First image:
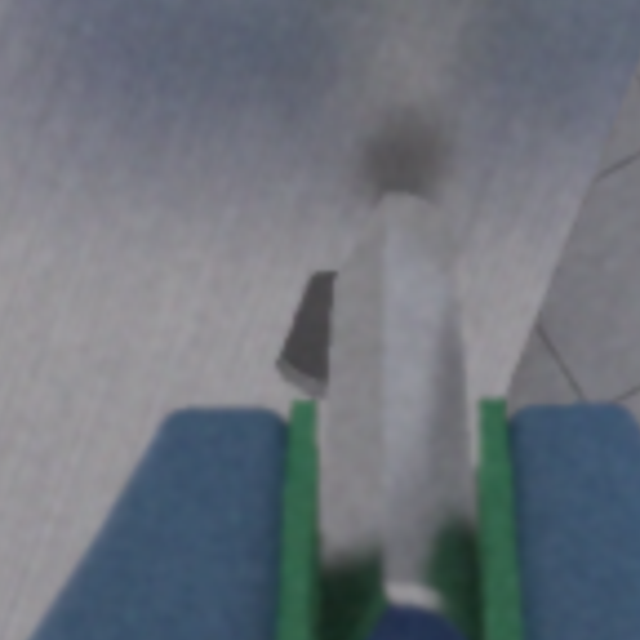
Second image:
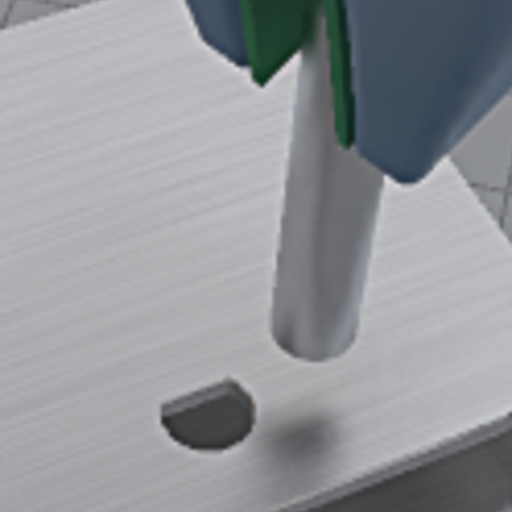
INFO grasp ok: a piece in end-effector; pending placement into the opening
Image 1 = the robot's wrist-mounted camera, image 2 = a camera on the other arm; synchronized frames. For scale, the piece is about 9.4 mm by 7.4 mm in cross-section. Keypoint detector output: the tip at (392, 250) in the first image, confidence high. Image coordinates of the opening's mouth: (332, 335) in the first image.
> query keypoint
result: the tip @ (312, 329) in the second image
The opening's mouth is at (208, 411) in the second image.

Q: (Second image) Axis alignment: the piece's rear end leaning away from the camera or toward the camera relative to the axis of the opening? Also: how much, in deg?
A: toward, 1.0°
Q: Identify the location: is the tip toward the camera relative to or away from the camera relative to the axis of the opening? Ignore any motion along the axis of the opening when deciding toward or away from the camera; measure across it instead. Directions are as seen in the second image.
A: away
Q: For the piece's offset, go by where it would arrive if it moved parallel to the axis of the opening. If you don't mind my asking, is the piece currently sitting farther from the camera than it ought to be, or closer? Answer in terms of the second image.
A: farther
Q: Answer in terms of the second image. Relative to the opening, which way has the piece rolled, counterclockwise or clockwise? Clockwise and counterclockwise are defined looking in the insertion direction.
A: clockwise
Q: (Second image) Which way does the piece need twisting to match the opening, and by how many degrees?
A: Counterclockwise, 9.3°
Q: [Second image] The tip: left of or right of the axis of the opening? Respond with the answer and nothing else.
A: right
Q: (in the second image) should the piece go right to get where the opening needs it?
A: no
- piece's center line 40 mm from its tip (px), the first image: (392, 558)
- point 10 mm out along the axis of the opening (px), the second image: (211, 353)
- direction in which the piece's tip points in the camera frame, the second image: [-0.05, 0.48, 0.88]
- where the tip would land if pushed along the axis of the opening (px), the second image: (306, 380)
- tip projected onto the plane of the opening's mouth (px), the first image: (394, 202)
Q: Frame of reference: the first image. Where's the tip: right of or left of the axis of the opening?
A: right
